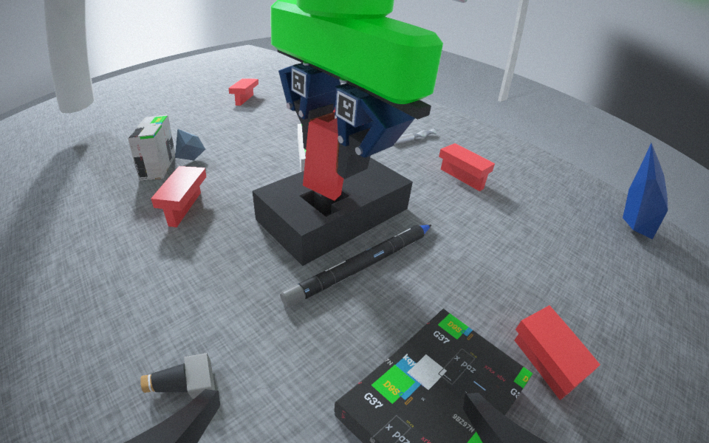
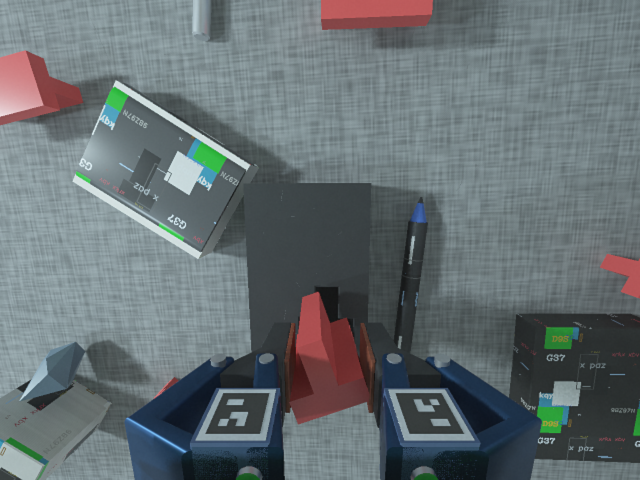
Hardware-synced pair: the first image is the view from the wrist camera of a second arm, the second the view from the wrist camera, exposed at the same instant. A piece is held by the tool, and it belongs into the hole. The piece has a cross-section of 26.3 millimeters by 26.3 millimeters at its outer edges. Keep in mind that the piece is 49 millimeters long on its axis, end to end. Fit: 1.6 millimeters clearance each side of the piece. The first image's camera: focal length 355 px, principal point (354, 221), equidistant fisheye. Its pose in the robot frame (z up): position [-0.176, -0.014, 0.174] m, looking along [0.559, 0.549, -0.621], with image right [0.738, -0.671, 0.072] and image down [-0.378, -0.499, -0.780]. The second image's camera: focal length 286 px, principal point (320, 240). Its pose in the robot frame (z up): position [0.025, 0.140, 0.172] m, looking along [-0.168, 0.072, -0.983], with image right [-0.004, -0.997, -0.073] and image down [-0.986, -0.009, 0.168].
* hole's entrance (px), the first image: (329, 198)
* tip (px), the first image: (328, 184)
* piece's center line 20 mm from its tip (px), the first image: (331, 160)
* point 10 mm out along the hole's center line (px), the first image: (329, 186)
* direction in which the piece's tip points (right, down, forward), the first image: [-0.16, 0.74, 0.65]
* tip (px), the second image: (319, 318)
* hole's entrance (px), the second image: (327, 314)
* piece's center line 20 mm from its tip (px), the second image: (320, 337)
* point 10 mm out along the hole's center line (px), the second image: (326, 322)
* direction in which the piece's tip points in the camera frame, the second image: [-0.02, -0.14, 0.99]
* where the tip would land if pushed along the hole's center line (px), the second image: (320, 310)
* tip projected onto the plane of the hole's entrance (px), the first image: (328, 195)

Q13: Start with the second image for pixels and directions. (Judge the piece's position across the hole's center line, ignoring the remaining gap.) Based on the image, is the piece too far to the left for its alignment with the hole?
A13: Yes

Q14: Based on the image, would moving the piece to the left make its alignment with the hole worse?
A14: Yes

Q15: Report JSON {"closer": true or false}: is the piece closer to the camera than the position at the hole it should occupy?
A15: {"closer": true}

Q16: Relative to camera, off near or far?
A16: Near

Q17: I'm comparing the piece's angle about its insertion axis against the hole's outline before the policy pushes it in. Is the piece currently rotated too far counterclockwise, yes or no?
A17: Yes.

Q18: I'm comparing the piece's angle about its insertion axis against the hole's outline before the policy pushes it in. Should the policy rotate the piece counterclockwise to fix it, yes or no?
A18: No.

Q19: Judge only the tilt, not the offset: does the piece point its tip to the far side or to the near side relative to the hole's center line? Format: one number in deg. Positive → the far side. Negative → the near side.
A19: +3

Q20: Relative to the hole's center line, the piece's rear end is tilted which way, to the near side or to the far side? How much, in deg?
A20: 3° to the near side

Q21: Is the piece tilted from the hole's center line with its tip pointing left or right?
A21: left

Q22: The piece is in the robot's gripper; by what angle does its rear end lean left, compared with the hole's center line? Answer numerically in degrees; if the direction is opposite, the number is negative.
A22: -5
